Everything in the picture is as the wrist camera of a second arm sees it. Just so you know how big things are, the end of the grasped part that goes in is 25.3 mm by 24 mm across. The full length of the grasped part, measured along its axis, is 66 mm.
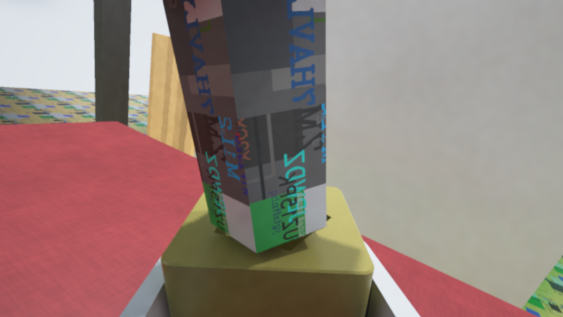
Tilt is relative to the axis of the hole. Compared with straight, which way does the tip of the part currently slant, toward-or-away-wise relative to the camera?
Away from the camera
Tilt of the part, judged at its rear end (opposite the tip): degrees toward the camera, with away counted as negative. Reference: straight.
3°
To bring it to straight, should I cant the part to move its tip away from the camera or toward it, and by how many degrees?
Tip toward the camera, 3°
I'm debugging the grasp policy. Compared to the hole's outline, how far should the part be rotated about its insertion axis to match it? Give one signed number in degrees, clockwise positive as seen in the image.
-26°
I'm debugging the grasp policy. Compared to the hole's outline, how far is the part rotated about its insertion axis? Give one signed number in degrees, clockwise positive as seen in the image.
26°
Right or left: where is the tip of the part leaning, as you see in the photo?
right
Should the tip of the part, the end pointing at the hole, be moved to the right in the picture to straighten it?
No
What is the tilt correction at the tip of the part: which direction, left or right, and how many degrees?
Left, 6°
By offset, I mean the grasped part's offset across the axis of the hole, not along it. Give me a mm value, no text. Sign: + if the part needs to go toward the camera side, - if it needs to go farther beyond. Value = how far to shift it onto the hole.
-6.6
